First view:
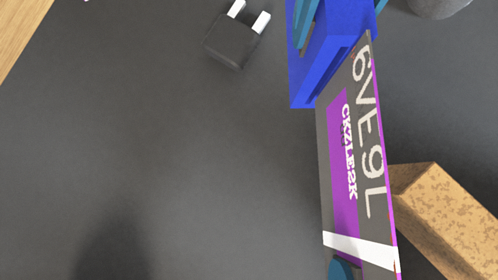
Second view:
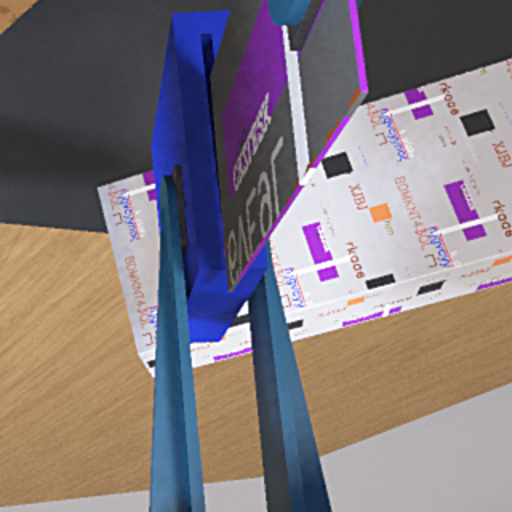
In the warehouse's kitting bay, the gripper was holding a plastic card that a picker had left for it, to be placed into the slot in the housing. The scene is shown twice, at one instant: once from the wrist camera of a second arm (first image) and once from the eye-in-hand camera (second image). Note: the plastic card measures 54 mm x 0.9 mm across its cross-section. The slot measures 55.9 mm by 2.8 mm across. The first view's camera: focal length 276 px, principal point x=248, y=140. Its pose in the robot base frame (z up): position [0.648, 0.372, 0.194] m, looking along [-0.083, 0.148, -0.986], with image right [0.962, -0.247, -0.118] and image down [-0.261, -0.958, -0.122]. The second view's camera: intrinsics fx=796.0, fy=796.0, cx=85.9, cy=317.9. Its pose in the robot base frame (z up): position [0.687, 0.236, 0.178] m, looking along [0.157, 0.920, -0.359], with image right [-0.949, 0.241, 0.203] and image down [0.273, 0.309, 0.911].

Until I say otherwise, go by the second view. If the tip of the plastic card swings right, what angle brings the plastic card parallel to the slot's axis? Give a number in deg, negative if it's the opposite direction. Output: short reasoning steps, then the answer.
Tip at x=220, y=180
50 mm back along its center line: x=272, y=59
If it were straight, that would be at x=267, y=51
The difference has a component of 7.0 px right
At about 5.88 px/mm, that's 7.0 / 5.88 = 1.2 mm
Its back end leans asin(1.2 / 50) = 1° that way, so its tip points left
Final answer: 1

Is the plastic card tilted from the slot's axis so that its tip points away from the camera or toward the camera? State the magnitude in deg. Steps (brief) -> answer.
If it were straight, the plastic card would be seen about 27° from end-on
It's seen about 26° from end-on
Its back end leans 27 - 26 = 1° toward the camera, so its tip points away from the camera
Final answer: away, 1 deg

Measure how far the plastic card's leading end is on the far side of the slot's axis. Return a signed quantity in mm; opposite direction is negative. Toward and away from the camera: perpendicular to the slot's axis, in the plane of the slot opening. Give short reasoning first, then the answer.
The second view: tip at x=220, y=180, slot at x=217, y=134
The first view: tip at x=335, y=73, slot at x=321, y=81
Let g be the gap along the axis, d the offset away from the second view's camera, and s the offset to the right in the second view
s ≈ 4.1 mm
In the second view it looks -9.8 mm out along the axis: 0.51 g + 0.86 d - 0.02 s = -9.8
In the first view it looks -2.4 mm out along the axis: 0.92 g + 0.3 d - 0.26 s = -2.4
Solving: g = 2.8 mm, d = -12.9 mm
Final answer: -12.9

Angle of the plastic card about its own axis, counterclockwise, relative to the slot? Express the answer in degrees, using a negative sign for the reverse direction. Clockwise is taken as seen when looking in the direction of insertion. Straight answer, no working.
-1

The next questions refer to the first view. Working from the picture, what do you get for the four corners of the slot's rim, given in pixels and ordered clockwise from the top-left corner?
x=340, y=46, x=349, y=46, x=309, y=104, x=304, y=104

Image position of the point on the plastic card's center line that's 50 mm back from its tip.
x=346, y=208

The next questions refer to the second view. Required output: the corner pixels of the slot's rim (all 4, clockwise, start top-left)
x=200, y=34, x=211, y=33, x=237, y=242, x=224, y=243

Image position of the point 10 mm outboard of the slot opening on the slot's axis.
x=224, y=112

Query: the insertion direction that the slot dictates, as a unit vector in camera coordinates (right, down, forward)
[0.00, 0.28, 0.96]

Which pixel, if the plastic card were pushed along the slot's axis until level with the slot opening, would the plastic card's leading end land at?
x=218, y=185

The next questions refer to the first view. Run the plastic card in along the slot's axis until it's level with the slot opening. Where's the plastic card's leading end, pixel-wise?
x=334, y=67
